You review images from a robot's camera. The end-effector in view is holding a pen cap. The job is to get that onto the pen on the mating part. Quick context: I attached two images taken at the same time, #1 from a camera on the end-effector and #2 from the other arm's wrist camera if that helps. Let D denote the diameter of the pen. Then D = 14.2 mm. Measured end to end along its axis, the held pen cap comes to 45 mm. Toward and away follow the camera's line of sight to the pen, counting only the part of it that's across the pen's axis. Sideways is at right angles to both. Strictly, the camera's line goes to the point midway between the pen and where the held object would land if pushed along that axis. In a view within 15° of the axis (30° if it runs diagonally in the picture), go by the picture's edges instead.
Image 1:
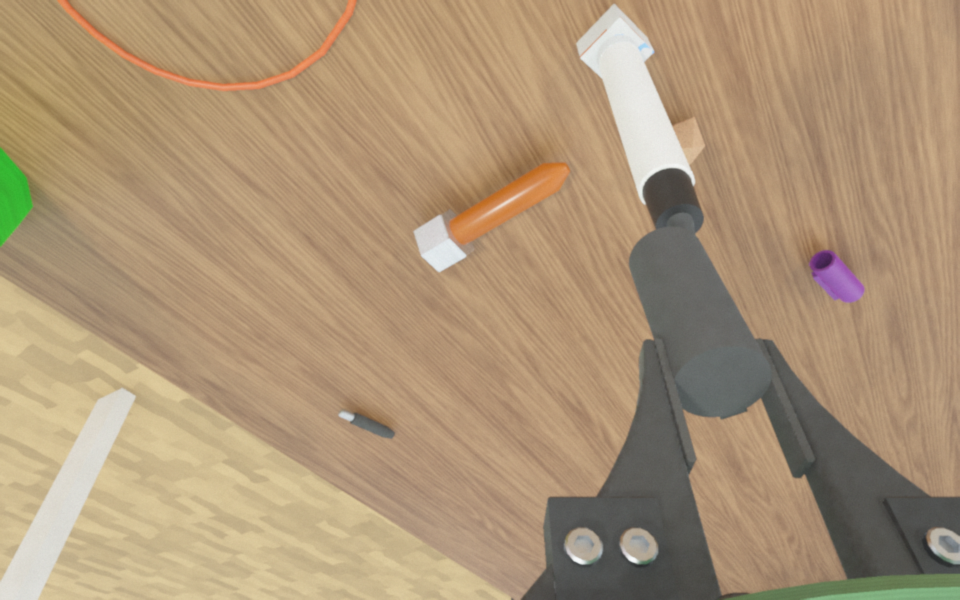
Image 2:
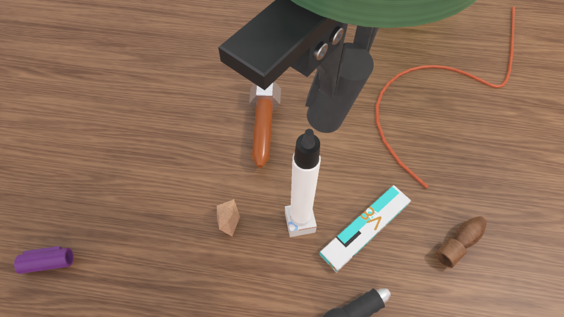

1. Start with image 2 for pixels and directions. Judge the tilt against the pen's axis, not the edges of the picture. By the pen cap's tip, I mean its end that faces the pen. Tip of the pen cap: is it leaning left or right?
Left.
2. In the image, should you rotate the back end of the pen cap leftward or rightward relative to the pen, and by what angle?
Leftward, 9.0°
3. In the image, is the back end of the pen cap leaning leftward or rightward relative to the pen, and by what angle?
Rightward, 9.0°
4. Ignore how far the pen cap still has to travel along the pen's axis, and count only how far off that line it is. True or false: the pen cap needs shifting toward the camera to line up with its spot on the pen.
True
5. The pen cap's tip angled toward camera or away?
away
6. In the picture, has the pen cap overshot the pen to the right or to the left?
It has overshot to the right.
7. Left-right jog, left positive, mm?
7 mm
